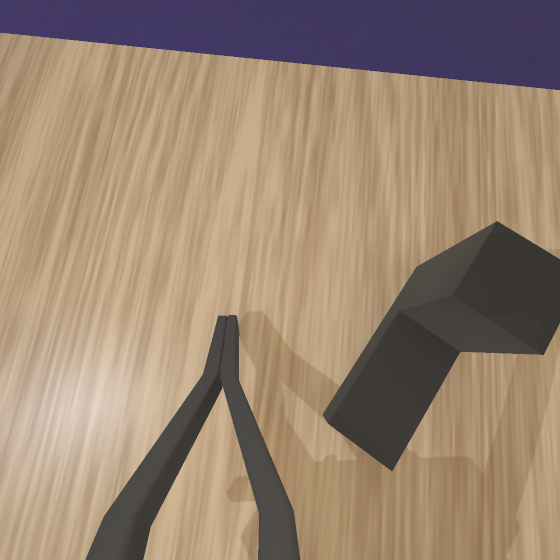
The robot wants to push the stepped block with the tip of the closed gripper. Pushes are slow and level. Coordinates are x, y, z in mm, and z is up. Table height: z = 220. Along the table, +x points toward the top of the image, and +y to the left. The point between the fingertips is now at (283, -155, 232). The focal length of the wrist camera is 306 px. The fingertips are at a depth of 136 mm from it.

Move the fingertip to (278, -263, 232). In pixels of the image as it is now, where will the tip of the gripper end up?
(471, 337)

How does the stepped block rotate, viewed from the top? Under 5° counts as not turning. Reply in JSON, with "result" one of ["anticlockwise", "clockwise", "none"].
{"result": "anticlockwise"}
